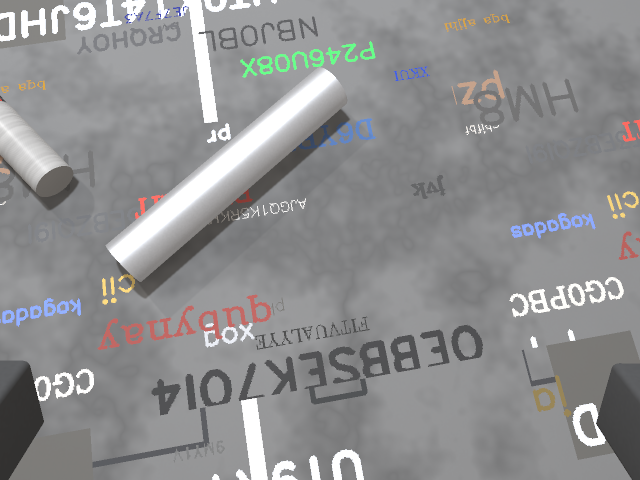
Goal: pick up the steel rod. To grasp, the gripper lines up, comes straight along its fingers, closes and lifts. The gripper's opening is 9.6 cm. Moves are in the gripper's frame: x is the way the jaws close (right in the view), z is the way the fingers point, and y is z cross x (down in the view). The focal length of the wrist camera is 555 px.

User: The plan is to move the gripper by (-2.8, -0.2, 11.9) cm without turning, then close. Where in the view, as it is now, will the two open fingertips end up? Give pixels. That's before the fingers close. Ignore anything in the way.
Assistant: (107, 168) and (372, 171)

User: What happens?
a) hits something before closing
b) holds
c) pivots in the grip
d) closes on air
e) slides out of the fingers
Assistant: d
